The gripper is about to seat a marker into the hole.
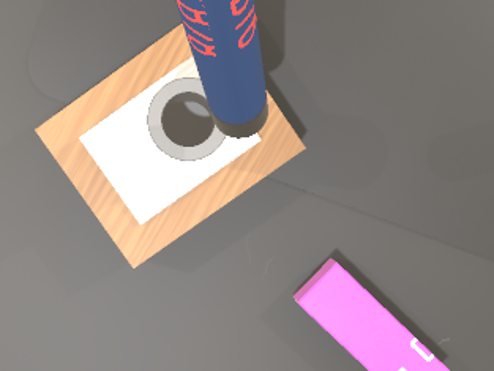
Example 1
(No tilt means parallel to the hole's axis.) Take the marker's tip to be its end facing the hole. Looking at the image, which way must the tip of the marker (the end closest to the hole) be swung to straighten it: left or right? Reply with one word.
left
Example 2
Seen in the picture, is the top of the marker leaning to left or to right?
left
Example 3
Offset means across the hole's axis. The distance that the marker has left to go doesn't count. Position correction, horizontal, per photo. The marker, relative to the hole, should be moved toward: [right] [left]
Left
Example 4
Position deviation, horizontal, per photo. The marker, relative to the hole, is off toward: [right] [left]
Right
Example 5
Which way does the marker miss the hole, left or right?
right
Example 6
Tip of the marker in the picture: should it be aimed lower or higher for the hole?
higher
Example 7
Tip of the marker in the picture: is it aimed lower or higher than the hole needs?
lower
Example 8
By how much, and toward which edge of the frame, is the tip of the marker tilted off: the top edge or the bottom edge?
16° toward the bottom edge
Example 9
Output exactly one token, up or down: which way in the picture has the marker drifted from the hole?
up
